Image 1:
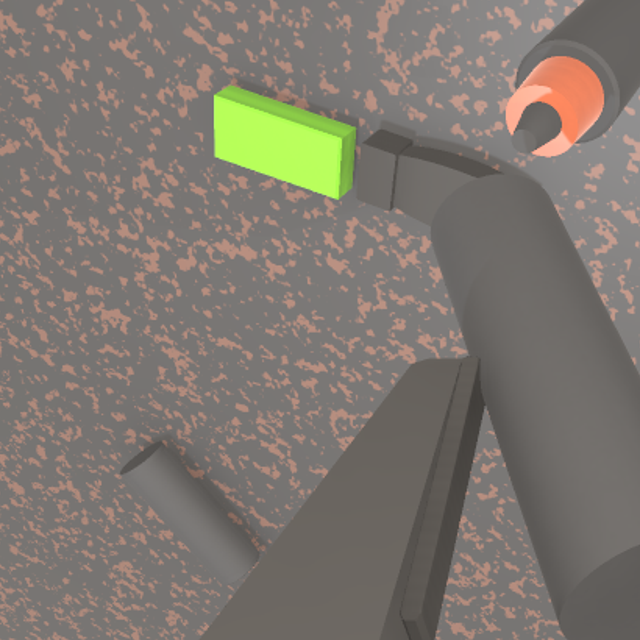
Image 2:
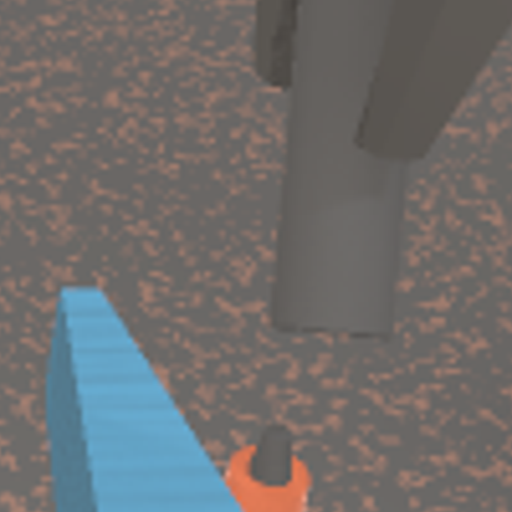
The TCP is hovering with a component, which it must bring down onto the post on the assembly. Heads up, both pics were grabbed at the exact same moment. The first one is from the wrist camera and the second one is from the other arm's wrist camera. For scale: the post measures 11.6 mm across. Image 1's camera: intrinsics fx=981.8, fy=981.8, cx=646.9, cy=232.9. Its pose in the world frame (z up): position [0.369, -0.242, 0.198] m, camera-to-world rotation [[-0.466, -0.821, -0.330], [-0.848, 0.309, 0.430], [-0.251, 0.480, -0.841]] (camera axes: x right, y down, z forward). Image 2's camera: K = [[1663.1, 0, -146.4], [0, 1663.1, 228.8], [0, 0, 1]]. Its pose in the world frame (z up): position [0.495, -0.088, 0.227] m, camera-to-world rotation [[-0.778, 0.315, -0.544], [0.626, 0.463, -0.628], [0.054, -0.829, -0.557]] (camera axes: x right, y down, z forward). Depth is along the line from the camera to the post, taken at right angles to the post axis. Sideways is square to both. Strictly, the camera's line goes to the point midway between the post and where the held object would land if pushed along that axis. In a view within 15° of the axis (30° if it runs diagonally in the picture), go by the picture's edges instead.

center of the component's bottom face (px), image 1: (493, 224)
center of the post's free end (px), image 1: (523, 141)
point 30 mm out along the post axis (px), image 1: (421, 256)
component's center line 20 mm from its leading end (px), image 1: (540, 337)
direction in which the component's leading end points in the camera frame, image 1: [-0.36, -0.60, 0.71]
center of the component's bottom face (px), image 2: (330, 333)
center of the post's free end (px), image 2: (279, 432)
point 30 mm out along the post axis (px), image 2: (329, 241)
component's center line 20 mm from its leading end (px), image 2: (344, 175)
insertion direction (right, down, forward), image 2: [-0.05, 0.83, 0.56]
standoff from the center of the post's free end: 14.8 mm
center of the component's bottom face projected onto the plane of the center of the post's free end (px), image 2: (305, 423)
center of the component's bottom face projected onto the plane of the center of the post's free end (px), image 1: (535, 172)

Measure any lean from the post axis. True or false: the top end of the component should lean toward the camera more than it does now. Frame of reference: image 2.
True

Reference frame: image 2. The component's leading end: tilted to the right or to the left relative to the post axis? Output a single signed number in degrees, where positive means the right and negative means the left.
9.2

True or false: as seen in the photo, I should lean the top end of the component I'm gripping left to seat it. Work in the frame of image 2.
False

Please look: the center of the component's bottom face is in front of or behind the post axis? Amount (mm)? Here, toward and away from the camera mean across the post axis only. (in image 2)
behind, 3.4 mm

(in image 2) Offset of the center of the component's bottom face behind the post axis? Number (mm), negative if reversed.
3.4

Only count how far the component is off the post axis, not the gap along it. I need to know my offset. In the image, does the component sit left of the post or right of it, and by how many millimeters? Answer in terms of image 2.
Right of it, 2.9 mm
